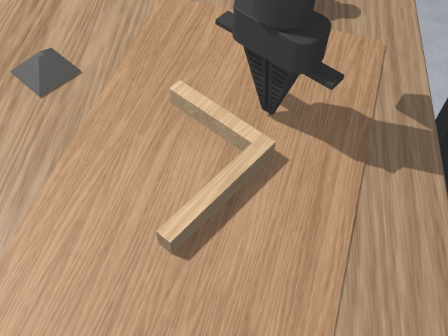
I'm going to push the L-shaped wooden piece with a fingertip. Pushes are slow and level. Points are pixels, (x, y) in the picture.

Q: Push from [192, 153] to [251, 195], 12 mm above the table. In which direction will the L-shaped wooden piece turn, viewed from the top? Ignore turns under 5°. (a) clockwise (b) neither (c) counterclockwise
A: c
